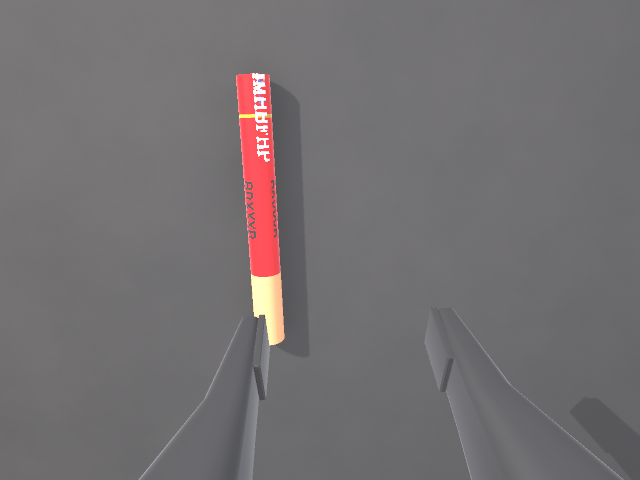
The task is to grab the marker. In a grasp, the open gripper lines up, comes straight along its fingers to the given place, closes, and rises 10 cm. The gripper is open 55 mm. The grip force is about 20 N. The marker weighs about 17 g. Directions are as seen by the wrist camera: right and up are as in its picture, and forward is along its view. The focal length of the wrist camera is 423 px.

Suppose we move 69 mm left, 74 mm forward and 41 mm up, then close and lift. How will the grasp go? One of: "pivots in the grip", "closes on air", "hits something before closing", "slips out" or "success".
hits something before closing

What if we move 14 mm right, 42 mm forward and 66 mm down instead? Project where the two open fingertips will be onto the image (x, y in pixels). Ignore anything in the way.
(310, 458) and (434, 452)

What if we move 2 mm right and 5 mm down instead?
(272, 344) and (431, 337)

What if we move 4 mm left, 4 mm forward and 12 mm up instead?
(257, 293) and (411, 287)

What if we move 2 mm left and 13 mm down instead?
(262, 369) and (422, 361)
